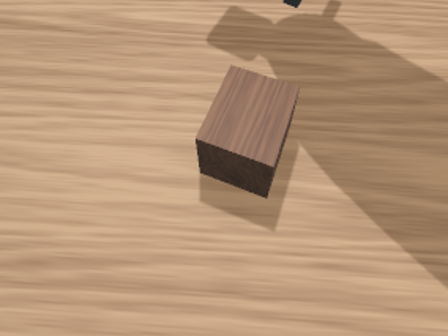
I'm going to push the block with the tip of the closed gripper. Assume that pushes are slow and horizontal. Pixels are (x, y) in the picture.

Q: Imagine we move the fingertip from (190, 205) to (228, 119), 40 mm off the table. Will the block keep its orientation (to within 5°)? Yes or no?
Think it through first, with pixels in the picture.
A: In the picture, it goes mostly up.
The center of mass is at (248, 130). Projected to the push's height, it's at (249, 116).
The push's line passes left of the center of mass.
Pushing up, left of the center of mass, turns it clockwise.
Answer: No
